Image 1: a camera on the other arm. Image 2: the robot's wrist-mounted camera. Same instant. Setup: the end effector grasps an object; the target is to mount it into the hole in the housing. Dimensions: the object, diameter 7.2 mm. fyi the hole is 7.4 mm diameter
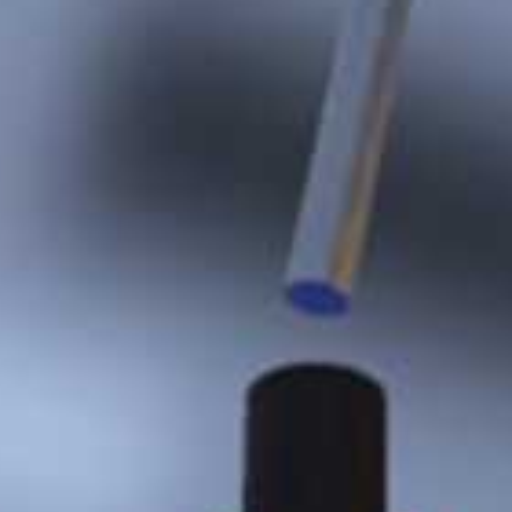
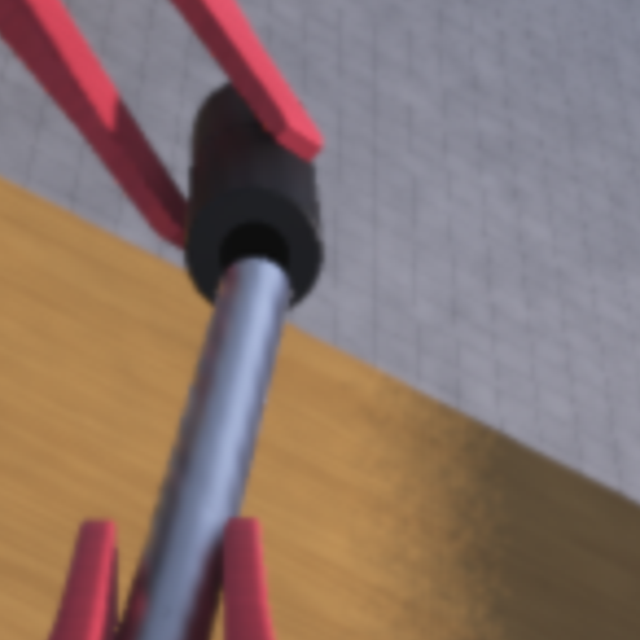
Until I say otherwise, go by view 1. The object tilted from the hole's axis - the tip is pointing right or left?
Left
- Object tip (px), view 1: (316, 298)
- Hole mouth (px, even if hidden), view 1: (315, 395)
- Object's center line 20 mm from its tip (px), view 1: (348, 147)
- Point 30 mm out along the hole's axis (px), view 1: (318, 158)
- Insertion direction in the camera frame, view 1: [0.01, 0.86, -0.51]
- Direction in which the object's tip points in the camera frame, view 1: [-0.16, 0.85, -0.50]
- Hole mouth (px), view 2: (254, 255)
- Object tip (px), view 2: (255, 291)
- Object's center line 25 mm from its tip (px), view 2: (223, 412)
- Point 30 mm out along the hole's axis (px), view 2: (256, 356)
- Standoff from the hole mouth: 11.7 mm
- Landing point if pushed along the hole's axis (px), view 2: (254, 255)
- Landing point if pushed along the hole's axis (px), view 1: (315, 395)
